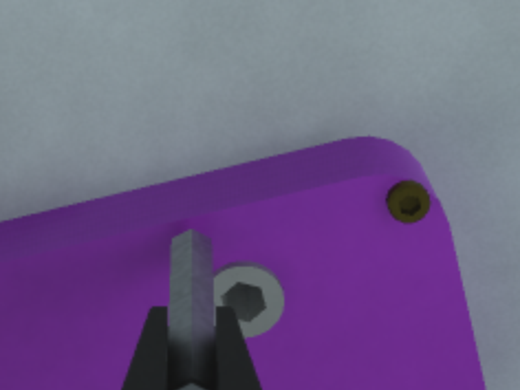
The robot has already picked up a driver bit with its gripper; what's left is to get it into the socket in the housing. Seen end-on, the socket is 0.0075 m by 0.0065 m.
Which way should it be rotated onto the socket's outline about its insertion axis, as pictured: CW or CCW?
CCW

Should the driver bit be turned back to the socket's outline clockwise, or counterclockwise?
counterclockwise

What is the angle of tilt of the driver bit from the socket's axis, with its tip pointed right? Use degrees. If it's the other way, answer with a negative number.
0

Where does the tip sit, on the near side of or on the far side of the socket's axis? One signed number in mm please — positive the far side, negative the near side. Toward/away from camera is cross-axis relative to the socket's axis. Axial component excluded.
-10.5

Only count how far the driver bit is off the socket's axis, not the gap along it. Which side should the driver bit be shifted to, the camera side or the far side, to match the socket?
The far side, 10.5 mm.
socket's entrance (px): [243, 302]
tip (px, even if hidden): [191, 247]
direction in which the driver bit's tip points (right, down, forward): [0.00, -0.25, 0.97]
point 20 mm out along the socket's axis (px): [250, 386]
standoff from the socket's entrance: 1.1 mm
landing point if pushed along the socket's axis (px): [191, 244]
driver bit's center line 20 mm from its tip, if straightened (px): [191, 326]
